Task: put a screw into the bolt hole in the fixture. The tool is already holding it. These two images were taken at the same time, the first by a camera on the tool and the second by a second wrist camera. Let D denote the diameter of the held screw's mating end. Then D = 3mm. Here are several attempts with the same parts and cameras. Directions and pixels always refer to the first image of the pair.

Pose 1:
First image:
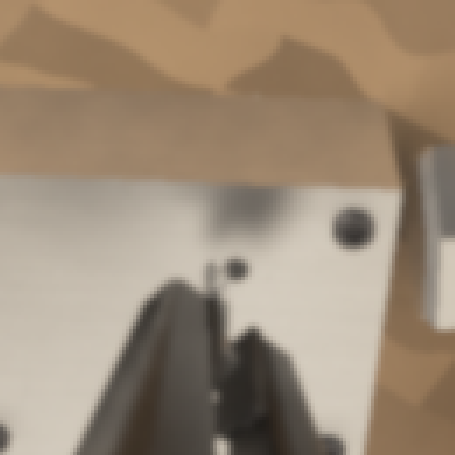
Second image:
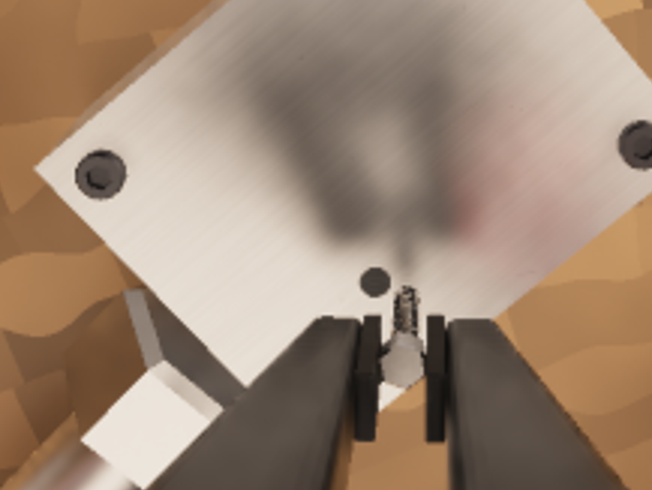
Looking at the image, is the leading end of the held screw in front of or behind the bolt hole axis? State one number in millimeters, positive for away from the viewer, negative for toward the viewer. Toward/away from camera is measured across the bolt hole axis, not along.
-2.6
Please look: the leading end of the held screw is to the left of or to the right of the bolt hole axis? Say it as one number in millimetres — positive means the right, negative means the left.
-2.6
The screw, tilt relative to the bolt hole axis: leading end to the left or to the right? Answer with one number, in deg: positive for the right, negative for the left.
-2

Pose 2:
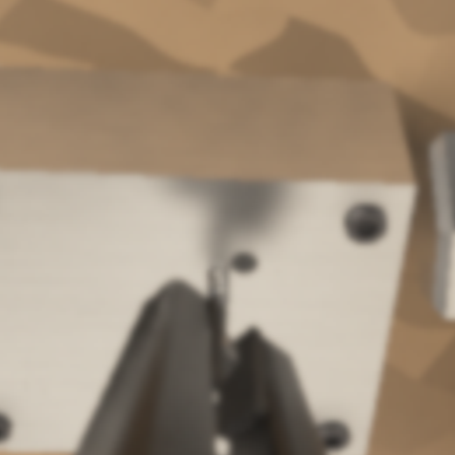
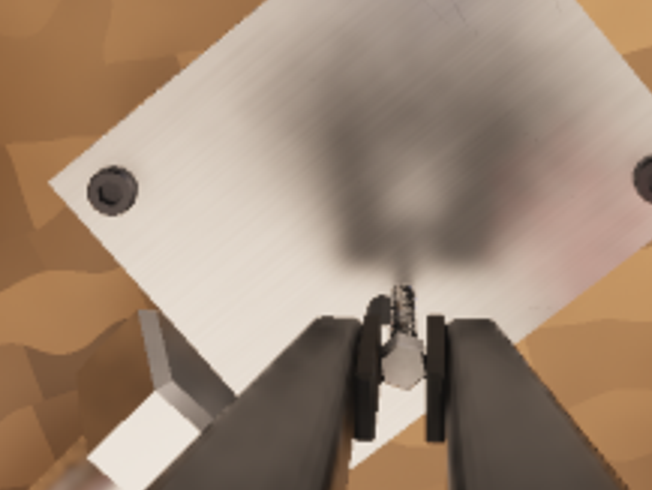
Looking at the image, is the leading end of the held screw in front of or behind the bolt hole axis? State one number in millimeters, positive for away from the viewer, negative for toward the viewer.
0.1
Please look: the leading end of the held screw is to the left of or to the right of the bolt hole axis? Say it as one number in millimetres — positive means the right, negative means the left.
-3.4
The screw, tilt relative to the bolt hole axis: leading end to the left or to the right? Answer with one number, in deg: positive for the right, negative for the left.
1

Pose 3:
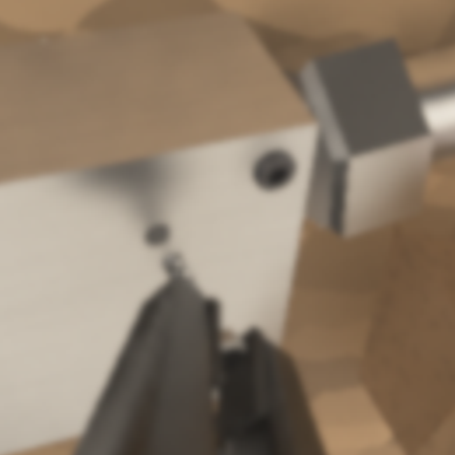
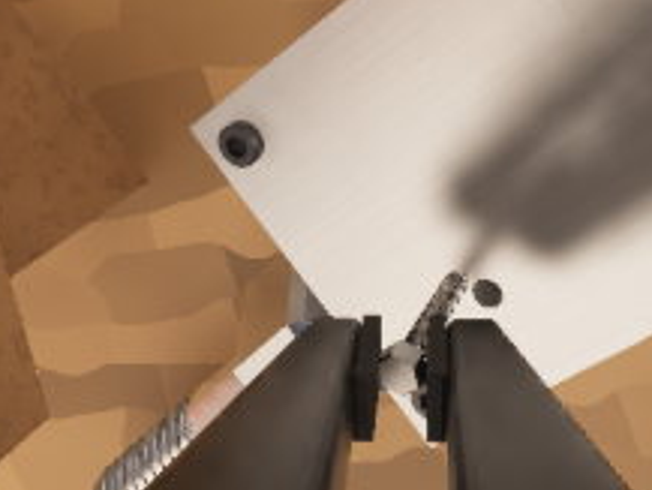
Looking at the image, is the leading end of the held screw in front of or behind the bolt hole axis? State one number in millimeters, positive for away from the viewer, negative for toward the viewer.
3.6
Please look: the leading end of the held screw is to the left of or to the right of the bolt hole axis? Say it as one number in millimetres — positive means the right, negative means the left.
0.1
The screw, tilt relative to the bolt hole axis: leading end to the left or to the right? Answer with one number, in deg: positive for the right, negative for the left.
-2

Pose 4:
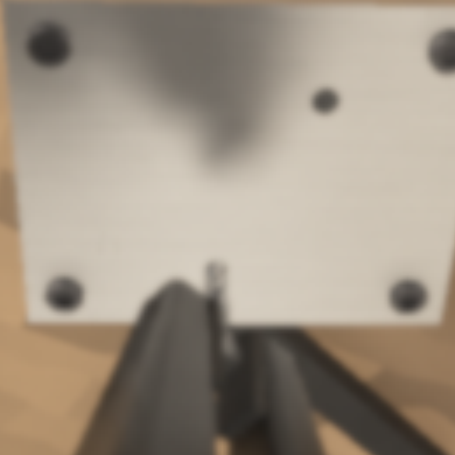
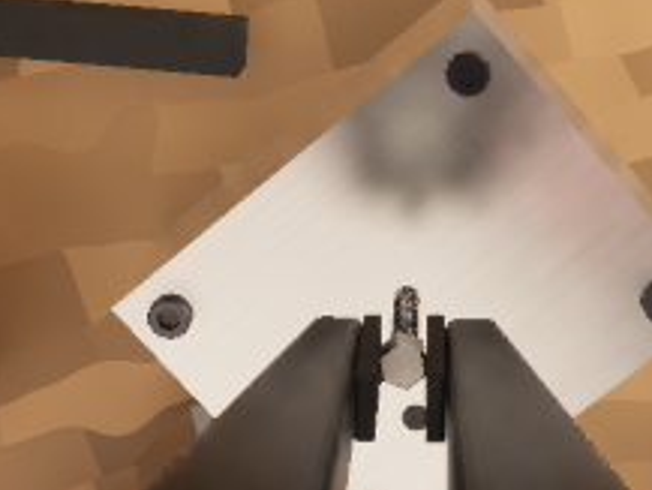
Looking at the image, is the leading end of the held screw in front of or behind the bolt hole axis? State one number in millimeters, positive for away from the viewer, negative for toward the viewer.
14.9
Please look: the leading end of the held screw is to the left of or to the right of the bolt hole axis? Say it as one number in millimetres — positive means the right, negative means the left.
-16.6
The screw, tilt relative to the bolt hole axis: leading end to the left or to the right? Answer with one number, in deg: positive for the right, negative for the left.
2

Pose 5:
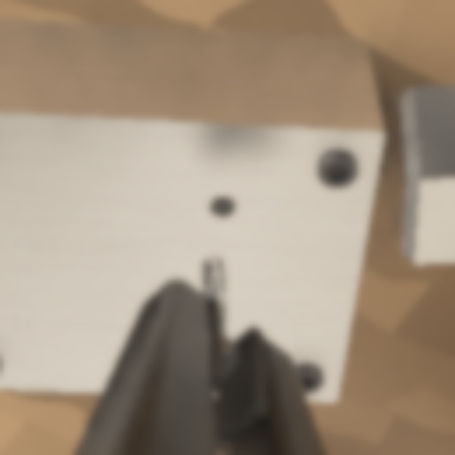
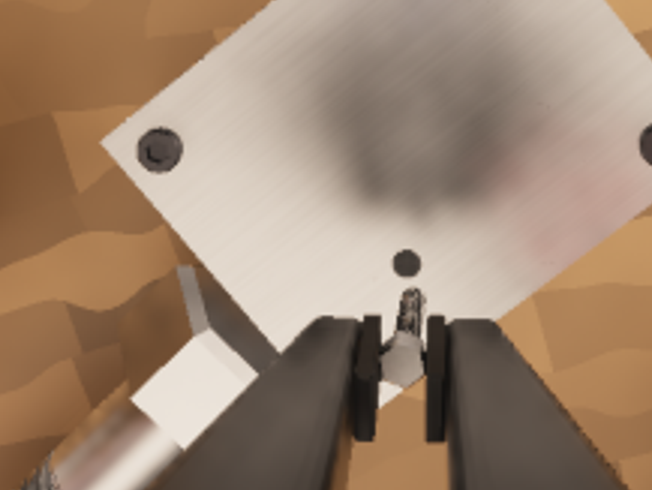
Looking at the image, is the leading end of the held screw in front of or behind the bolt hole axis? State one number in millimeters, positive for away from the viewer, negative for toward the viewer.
-0.3
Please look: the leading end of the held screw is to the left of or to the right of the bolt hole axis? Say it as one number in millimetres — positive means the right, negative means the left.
-1.3
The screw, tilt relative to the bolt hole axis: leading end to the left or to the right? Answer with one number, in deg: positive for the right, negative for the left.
-1

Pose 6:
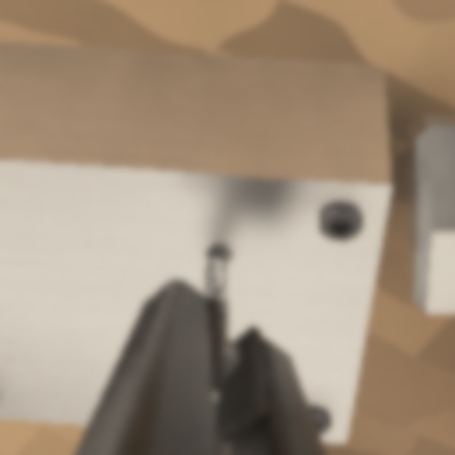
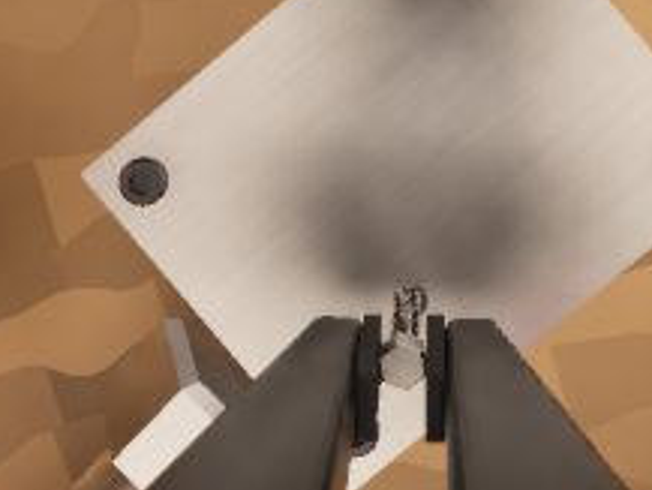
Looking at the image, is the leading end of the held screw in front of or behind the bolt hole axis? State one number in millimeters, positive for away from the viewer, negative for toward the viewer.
1.1
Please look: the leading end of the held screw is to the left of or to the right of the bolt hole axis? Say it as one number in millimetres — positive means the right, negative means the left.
-0.2
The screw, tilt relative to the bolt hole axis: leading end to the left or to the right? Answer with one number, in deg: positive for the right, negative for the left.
-4
